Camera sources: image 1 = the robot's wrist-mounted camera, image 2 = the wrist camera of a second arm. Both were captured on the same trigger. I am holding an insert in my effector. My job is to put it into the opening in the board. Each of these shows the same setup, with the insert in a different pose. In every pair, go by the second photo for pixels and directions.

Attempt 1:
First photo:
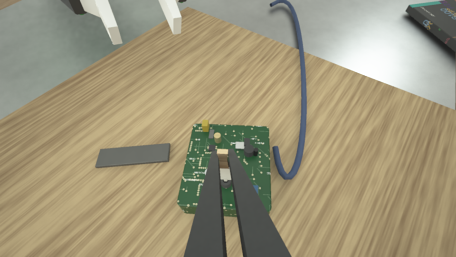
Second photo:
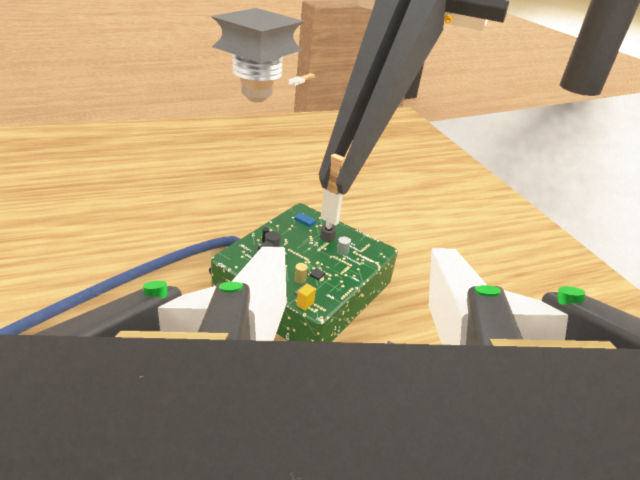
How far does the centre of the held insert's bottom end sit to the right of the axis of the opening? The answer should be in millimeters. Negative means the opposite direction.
-0.1
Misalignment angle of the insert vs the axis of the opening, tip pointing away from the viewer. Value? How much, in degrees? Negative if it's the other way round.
0
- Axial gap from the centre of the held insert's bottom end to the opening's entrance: 0.2 mm

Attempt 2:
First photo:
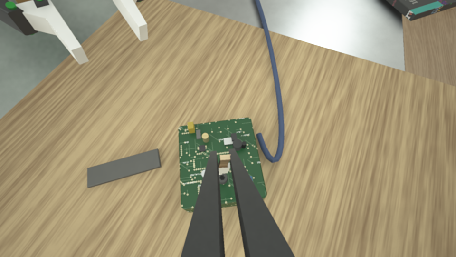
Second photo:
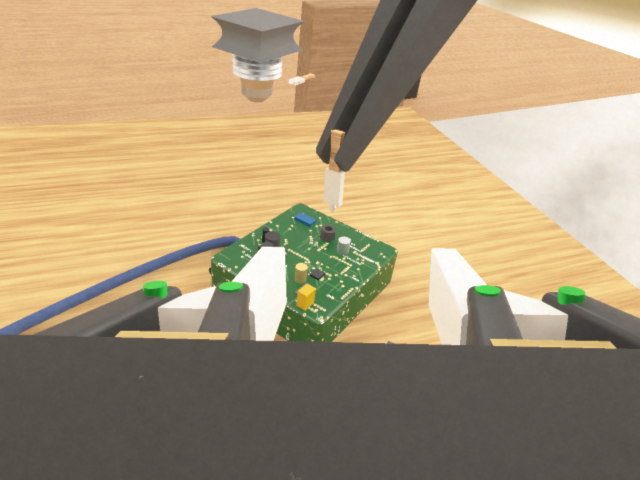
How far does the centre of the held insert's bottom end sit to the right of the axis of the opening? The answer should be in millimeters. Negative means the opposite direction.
0.5
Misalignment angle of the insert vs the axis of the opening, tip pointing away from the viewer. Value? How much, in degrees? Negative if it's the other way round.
-8
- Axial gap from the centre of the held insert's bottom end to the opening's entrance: 10.9 mm

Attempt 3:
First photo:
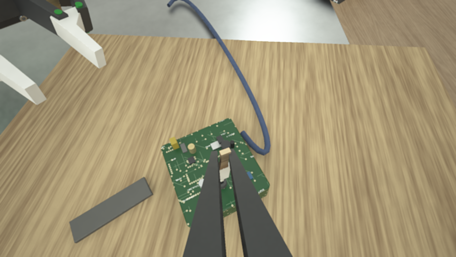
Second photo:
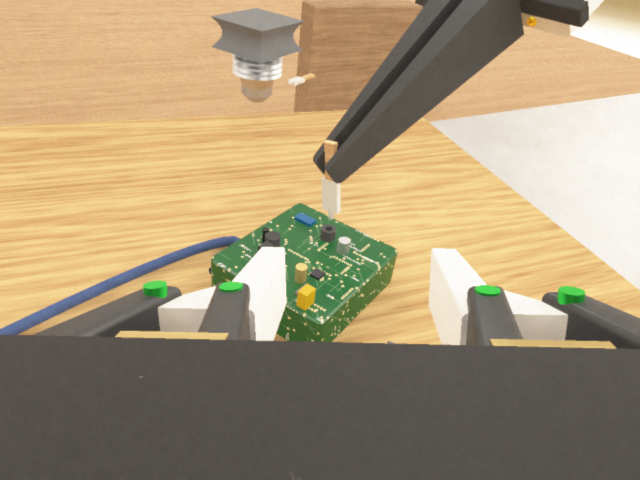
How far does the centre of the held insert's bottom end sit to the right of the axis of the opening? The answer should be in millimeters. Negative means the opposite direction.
0.6
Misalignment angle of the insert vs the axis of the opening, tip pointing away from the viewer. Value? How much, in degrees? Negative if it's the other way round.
-5
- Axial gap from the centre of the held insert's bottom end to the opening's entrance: 5.4 mm

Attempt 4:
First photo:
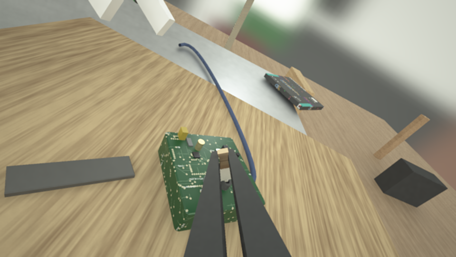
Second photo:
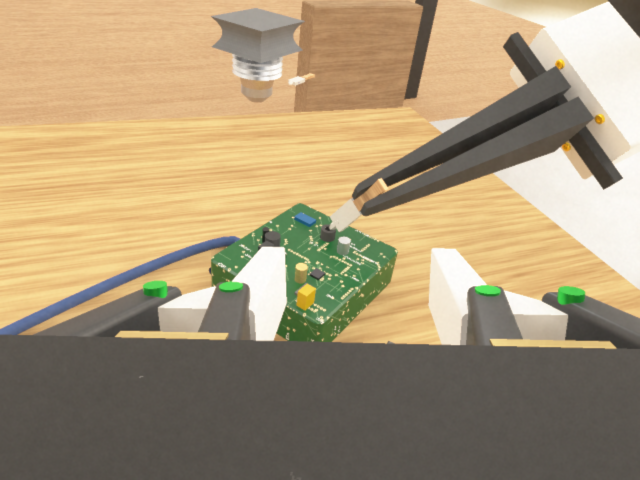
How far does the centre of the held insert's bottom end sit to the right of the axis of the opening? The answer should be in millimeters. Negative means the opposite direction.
1.0
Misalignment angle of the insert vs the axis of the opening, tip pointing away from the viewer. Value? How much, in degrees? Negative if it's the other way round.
13
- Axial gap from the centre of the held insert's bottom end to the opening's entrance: 0.6 mm
